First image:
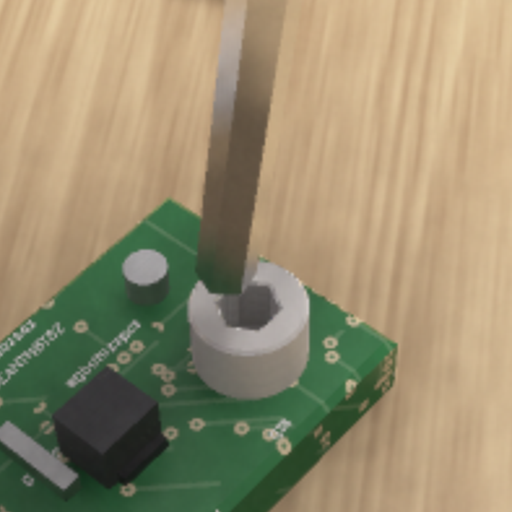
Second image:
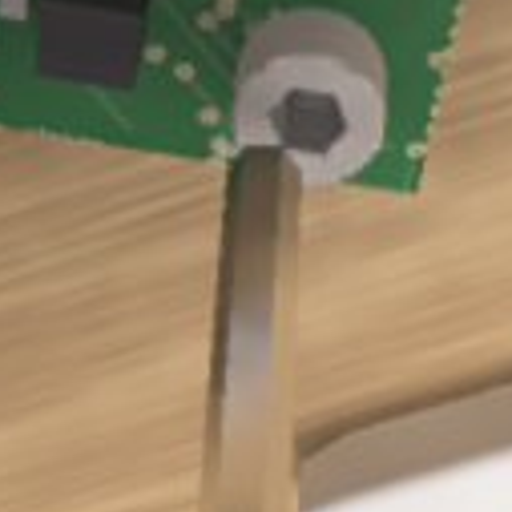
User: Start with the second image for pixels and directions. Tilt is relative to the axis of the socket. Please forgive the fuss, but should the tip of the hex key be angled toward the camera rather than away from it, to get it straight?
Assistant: No

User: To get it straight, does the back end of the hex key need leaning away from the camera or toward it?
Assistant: Toward the camera

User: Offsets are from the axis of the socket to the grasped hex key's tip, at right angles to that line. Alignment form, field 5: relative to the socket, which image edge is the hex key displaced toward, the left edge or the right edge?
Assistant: Left edge

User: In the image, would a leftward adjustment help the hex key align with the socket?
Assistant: No

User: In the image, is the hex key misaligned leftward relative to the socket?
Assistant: Yes

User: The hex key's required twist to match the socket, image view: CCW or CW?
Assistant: CW

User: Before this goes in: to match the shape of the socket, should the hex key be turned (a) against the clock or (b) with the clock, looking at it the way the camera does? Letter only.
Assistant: b

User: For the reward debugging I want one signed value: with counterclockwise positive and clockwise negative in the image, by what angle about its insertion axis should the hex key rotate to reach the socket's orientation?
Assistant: -11°
